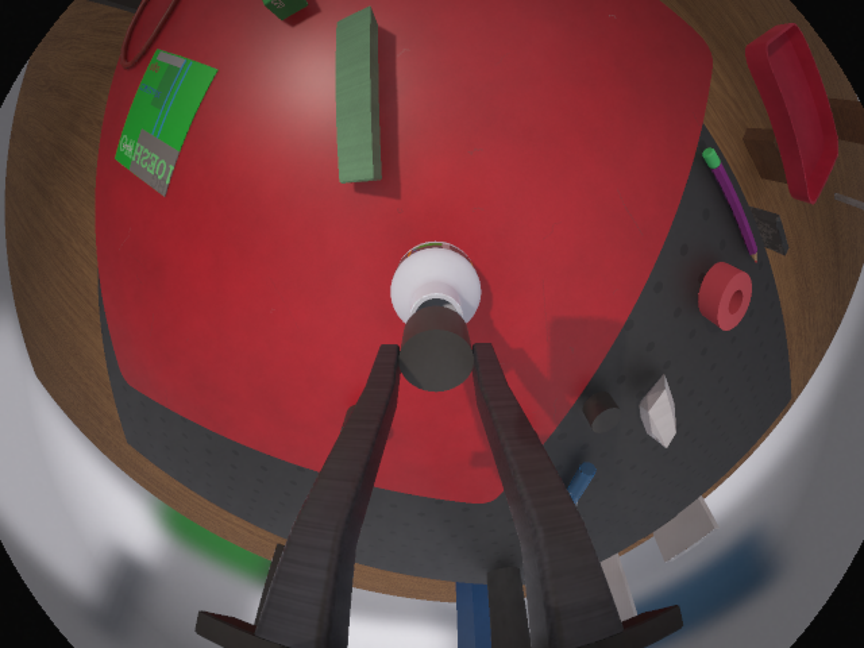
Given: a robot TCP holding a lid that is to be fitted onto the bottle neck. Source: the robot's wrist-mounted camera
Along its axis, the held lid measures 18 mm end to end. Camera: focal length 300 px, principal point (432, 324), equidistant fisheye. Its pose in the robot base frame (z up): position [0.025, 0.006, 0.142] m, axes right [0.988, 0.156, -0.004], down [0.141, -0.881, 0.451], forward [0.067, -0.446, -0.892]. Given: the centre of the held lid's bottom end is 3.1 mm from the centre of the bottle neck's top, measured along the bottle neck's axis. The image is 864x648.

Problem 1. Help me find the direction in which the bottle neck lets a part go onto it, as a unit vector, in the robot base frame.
[0.00, 0.00, -1.00]

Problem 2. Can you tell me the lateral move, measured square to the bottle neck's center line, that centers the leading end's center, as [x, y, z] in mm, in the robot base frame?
[-0.6, 5.2, 0.0]

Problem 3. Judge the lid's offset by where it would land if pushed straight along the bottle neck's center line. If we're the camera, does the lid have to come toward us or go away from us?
toward us

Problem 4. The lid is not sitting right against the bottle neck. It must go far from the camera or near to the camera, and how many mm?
Near to the camera, by 5 mm.

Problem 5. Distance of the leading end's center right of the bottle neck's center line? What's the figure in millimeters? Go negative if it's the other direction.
0

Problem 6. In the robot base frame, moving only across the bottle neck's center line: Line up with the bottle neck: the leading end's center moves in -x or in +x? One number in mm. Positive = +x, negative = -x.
-1

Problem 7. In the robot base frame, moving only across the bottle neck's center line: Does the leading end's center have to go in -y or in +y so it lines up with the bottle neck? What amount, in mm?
+y, 5 mm

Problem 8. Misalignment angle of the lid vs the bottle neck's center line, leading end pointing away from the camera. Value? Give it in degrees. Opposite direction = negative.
0

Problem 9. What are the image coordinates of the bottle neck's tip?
(436, 318)

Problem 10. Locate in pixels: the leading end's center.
(435, 335)

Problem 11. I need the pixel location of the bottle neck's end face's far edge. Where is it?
(436, 341)

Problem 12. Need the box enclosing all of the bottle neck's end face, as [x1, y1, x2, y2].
[409, 293, 463, 341]

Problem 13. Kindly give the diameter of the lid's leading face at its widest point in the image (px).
64 px

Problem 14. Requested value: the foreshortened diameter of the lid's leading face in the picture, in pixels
56 px

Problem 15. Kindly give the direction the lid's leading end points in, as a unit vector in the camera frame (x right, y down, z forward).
[0.00, -0.45, 0.89]

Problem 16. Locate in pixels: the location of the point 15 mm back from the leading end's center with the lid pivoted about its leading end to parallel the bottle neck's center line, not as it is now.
(436, 357)

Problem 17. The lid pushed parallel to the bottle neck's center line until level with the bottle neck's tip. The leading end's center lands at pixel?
(435, 331)
